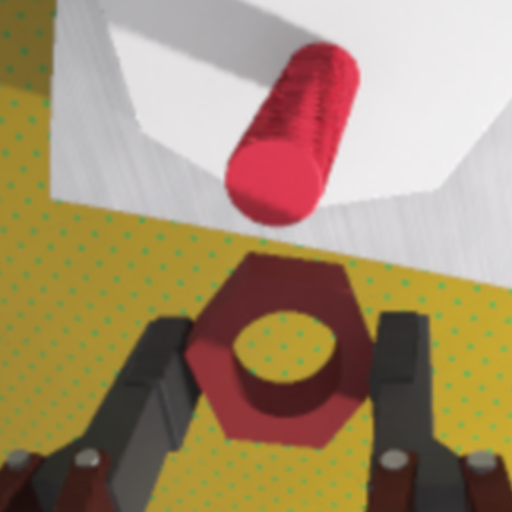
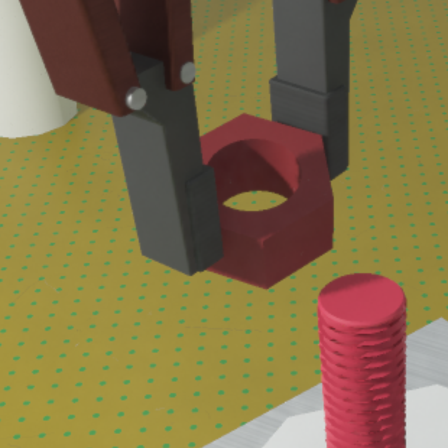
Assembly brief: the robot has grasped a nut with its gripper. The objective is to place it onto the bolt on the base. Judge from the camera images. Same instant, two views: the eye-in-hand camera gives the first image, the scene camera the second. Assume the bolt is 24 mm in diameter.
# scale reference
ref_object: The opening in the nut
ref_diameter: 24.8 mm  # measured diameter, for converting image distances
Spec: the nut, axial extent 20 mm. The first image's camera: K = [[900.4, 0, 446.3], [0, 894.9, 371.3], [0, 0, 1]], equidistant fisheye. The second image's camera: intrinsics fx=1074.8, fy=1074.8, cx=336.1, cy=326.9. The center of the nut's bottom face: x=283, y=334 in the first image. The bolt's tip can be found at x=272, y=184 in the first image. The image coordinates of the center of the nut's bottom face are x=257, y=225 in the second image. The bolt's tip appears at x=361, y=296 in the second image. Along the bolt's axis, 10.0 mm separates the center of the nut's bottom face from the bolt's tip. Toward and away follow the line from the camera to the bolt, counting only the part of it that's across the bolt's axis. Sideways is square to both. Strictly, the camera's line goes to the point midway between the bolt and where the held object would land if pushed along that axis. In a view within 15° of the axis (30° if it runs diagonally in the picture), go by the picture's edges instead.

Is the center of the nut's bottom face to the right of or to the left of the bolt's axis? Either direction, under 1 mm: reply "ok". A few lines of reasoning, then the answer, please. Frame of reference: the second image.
Leading end at x=257, y=225, bolt at x=361, y=296
Gap along the axis ≈ 10.0 mm
Pushed straight on, it lands at x=260, y=255
Its miss has a component of 98.4 px left
Scale that way ≈ 3.72 px/mm
Offset = 98.4 / 3.72 = 26.5 mm
=> left

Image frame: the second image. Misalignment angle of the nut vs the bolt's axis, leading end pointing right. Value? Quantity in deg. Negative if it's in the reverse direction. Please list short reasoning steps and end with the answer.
Leading end at x=257, y=225
20 mm back along its center line: x=253, y=175
If it were straight, that would be at x=250, y=160
The difference has a component of 2.3 px right
At about 3.88 px/mm, that's 2.3 / 3.88 = 0.6 mm
Its rear end leans asin(0.6 / 20) = 2° that way, so its leading end points left
=> -2

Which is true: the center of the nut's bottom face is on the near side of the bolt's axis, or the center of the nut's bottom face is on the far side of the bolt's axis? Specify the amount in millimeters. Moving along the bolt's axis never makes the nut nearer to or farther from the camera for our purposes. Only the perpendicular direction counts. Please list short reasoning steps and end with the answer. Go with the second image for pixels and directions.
The second image: leading end at x=257, y=225, bolt at x=361, y=296
The first image: leading end at x=283, y=334, bolt at x=272, y=184
Let g be the gap along the axis, d the offset away from the second image's camera, and s the offset to the right in the second image
s ≈ -26.5 mm
In the second image it looks 20.2 mm out along the axis: 0.81 g + 0.59 d + 0.03 s = 20.2
In the first image it looks 31.5 mm out along the axis: 0.45 g + 0.83 d - 0.32 s = 31.5
Solving: g = 9.4 mm, d = 22.6 mm
=> 22.6 mm to the far side

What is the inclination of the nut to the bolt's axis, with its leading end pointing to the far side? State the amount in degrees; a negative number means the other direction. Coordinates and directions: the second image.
18

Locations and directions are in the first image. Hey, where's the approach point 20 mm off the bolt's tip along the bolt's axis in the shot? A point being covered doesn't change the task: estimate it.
x=255, y=224

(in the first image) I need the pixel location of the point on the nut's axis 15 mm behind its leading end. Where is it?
x=285, y=357

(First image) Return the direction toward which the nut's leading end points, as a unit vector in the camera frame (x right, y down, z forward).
[-0.19, -0.38, 0.90]

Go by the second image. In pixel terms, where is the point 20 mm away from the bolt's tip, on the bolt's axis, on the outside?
x=359, y=232

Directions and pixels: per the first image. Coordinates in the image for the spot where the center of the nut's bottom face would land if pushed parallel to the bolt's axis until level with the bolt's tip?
x=290, y=311

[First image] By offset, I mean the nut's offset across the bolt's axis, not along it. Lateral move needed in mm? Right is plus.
-14.4 mm

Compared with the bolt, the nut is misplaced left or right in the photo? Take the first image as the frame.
Right

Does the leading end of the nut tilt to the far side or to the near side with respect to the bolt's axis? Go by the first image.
far side
